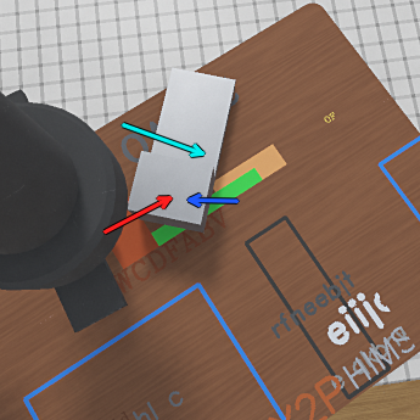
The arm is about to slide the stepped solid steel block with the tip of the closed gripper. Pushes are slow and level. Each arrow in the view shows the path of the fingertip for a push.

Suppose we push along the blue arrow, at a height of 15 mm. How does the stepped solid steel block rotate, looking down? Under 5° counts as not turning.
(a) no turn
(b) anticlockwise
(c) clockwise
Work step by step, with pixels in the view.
The push goes from [236, 201] to [189, 200].
In the view, it goes mostly left.
The center of mass is at [182, 165].
The push's line passes below the center of mass.
Pushing left, below the center of mass, turns it clockwise.
Answer: c
